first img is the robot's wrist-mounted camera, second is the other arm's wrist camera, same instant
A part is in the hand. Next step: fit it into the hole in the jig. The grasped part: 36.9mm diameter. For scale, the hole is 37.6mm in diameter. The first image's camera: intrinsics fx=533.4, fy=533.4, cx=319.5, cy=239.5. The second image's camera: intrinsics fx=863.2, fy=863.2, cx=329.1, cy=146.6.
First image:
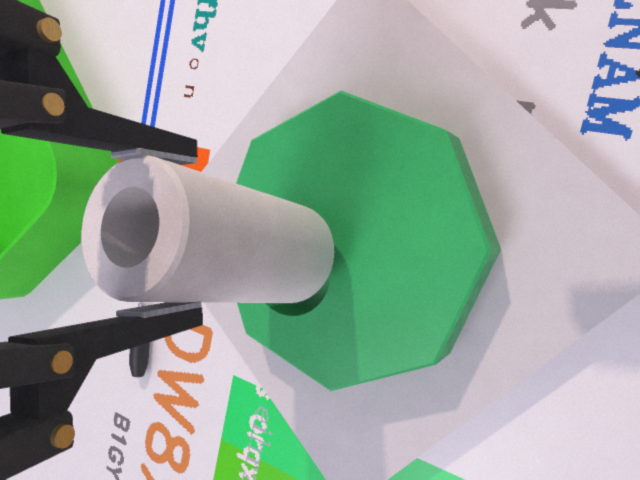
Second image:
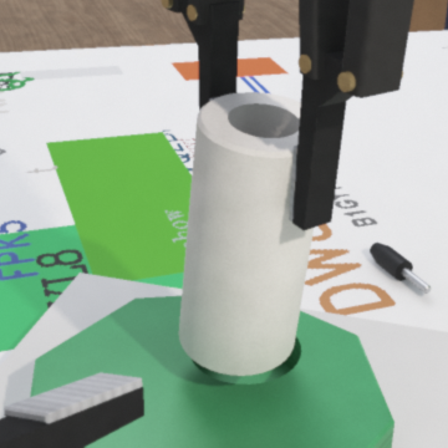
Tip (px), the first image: (290, 253)
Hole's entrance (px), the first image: (289, 269)
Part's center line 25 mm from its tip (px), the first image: (251, 247)
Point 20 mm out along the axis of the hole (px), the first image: (261, 273)
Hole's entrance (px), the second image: (245, 348)
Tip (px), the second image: (237, 333)
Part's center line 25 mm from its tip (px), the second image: (245, 271)
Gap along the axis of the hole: 13.3 mm
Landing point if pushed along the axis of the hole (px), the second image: (236, 367)
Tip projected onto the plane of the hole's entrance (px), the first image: (307, 252)

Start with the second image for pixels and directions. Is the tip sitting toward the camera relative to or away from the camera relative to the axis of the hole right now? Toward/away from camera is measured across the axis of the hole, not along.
Toward

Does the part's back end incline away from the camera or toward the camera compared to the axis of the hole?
Toward
